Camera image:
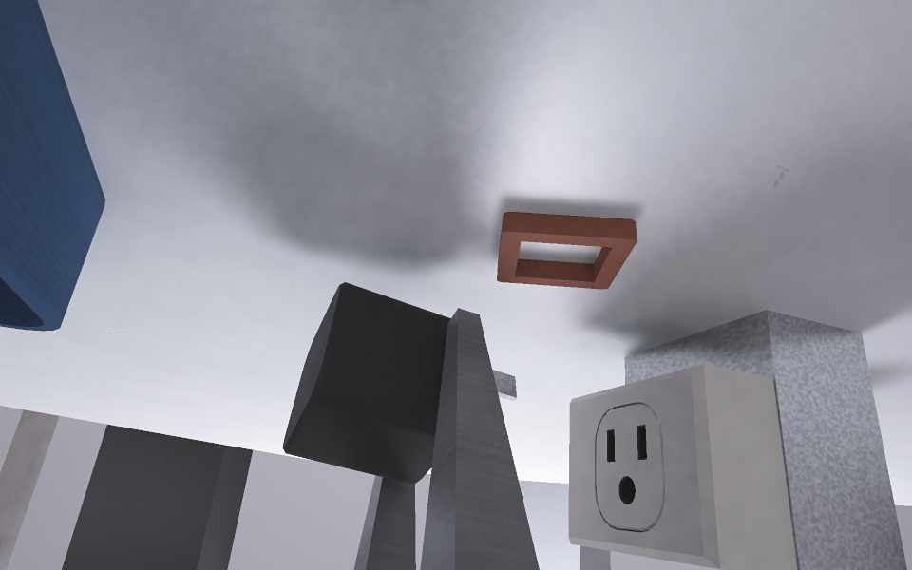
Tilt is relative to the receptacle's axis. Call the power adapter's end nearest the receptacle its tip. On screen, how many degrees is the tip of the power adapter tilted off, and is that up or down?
7°, down

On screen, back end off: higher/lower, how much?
Higher, 7°

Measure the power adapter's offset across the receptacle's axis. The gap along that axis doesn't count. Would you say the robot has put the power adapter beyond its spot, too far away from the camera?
Yes

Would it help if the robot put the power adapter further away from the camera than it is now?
No

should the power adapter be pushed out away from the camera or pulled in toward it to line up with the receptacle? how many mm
pulled in toward the camera, 4 mm

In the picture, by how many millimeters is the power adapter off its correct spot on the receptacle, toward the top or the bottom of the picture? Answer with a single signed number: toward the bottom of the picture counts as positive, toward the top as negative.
-7 mm

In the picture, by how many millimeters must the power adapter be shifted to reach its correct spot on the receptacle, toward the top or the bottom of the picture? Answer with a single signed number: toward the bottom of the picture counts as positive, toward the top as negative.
+7 mm

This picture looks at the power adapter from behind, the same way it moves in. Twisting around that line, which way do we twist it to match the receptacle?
Clockwise.

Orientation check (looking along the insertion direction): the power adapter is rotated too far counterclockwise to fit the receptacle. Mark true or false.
True

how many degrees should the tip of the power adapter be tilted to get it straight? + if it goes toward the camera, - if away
+2°
